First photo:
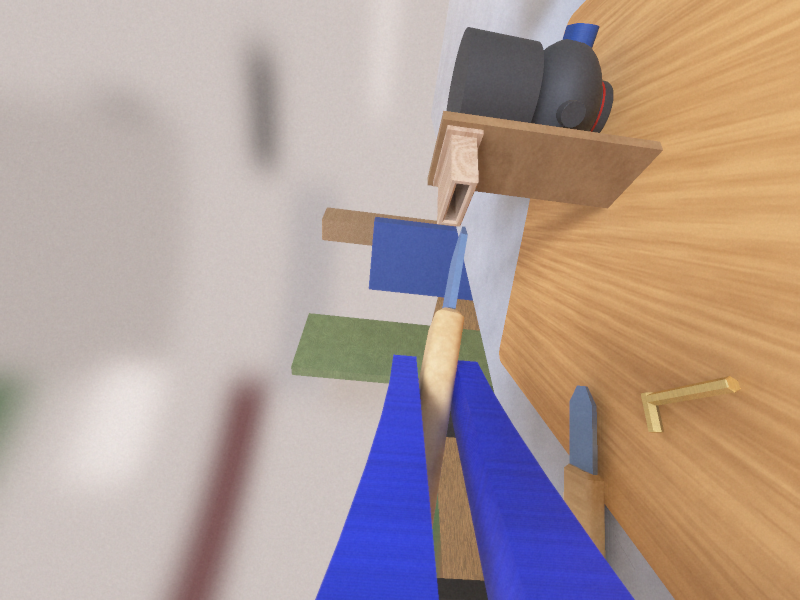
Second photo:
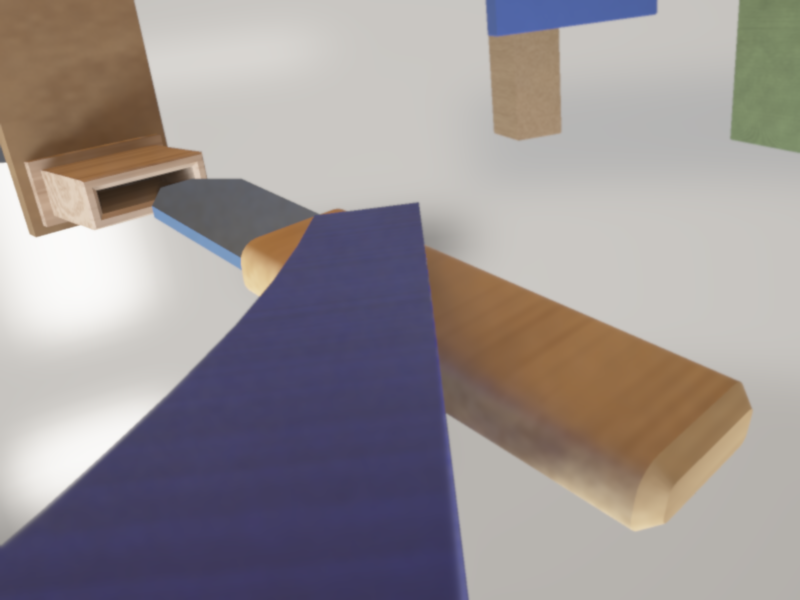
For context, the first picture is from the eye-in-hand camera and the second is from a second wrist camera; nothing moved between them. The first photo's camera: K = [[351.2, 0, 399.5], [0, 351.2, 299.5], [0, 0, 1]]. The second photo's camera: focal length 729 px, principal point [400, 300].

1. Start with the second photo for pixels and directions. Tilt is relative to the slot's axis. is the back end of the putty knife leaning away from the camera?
yes

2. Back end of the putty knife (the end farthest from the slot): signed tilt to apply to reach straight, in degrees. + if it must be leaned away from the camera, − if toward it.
-4°

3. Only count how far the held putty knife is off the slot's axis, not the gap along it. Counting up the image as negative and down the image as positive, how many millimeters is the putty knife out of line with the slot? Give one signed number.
-1.9 mm

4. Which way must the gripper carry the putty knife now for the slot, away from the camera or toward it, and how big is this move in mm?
Away from the camera, 0.9 mm.

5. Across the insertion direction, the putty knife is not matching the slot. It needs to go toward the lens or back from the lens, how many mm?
Back from the lens, 0.9 mm.

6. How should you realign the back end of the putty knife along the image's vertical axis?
Tilt it up

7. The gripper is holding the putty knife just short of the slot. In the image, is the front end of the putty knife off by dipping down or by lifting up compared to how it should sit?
up

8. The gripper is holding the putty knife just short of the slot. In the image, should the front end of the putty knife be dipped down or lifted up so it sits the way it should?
down

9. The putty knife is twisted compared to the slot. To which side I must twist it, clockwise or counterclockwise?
Clockwise

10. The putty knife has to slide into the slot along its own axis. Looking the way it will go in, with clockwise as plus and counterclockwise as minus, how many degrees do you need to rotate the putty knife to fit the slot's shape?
+2°
